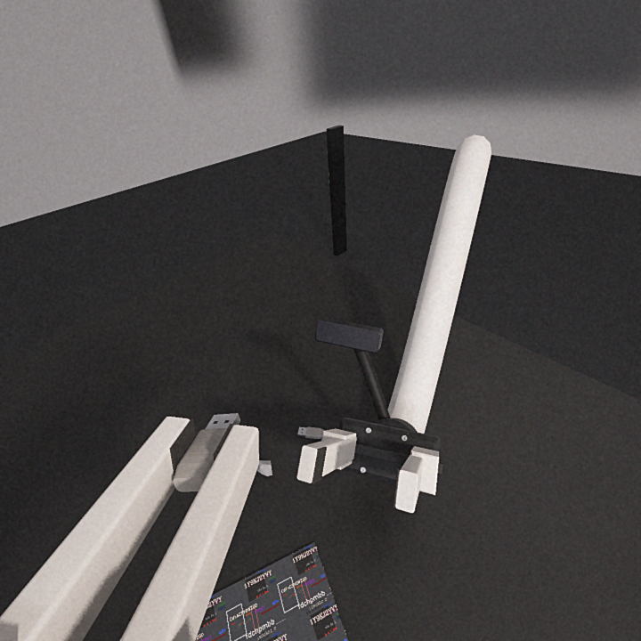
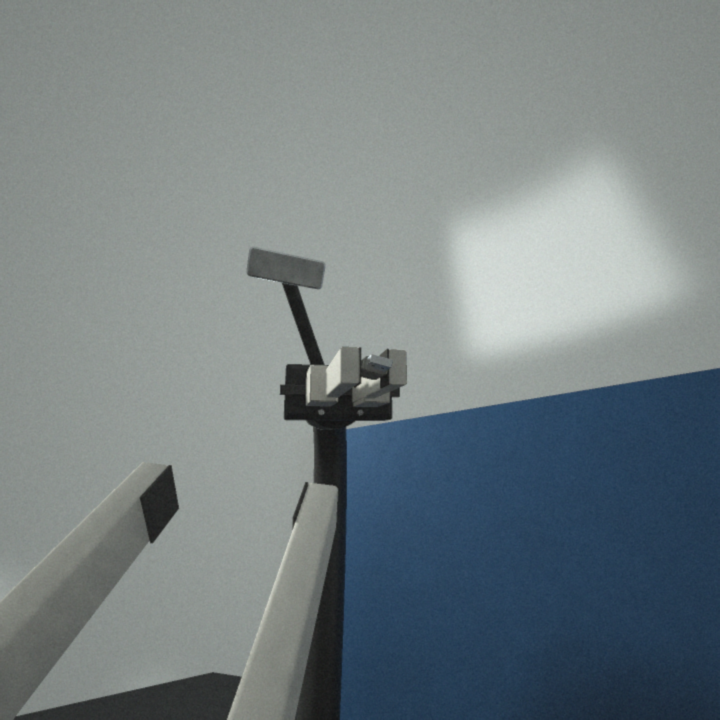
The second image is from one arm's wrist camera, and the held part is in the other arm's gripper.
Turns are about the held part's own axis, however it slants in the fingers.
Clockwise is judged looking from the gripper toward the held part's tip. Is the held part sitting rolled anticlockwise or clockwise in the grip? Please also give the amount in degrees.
Anticlockwise, 13°
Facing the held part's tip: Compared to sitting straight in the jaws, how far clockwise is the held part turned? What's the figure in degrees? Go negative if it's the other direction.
13
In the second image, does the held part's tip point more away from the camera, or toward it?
Toward
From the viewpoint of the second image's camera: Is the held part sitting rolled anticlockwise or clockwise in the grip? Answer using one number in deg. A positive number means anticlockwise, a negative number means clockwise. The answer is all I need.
-13
